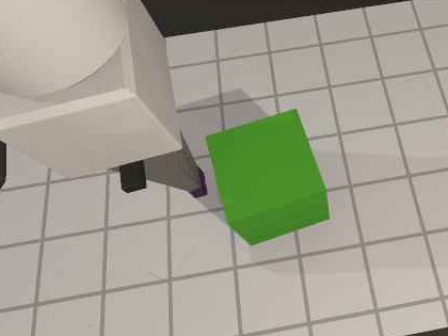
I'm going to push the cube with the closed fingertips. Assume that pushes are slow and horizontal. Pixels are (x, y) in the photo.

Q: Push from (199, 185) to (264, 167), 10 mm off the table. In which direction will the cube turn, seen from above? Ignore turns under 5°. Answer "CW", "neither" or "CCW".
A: CW
